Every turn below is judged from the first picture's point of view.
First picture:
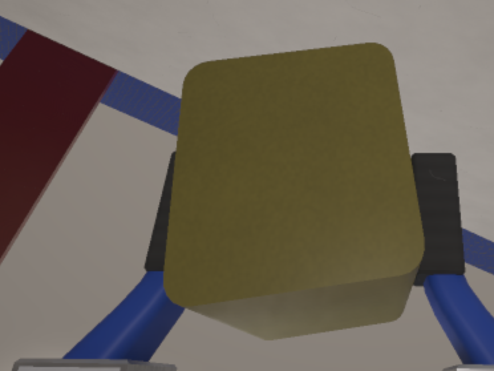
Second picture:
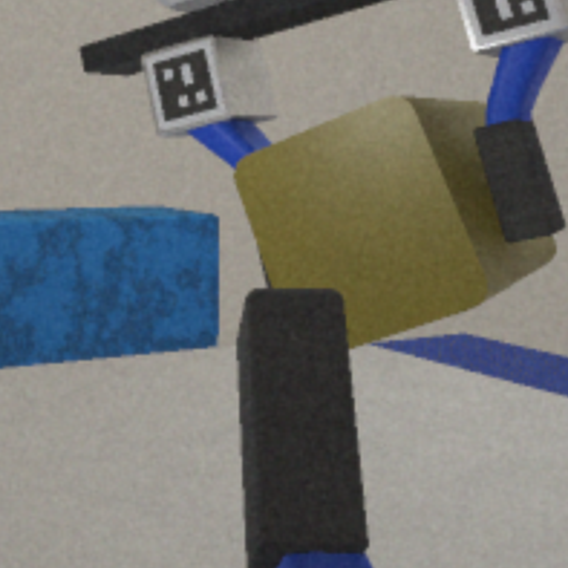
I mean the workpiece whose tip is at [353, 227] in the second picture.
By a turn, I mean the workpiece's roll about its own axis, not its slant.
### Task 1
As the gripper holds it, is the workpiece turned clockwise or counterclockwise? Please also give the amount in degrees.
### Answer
counterclockwise, 8°
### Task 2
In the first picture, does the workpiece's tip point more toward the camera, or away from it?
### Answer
toward
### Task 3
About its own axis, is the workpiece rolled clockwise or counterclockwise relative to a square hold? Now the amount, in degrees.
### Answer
counterclockwise, 8°
